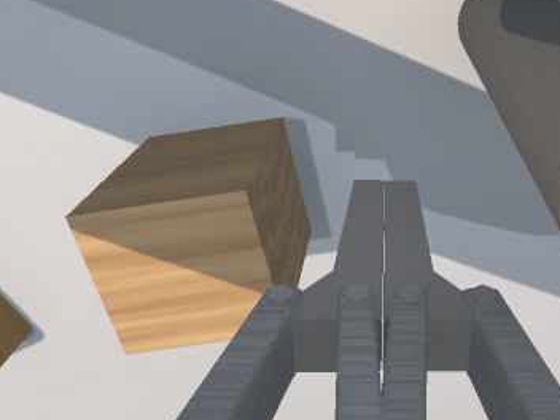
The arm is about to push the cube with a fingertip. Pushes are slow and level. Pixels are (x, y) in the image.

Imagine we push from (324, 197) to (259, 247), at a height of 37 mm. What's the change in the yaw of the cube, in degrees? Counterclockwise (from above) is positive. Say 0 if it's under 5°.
-12
